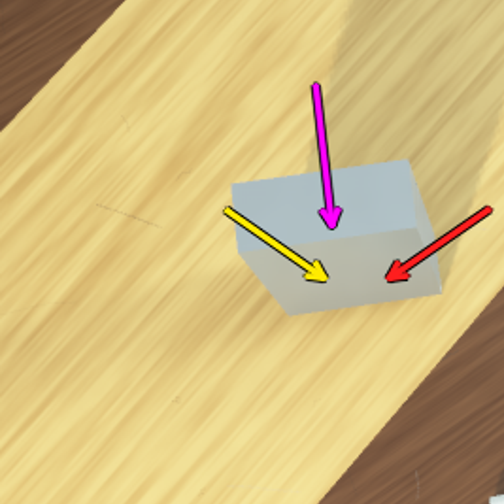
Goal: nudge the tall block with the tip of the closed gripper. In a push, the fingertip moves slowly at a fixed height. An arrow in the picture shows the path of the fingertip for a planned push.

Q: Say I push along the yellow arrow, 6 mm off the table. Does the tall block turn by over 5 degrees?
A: Yes
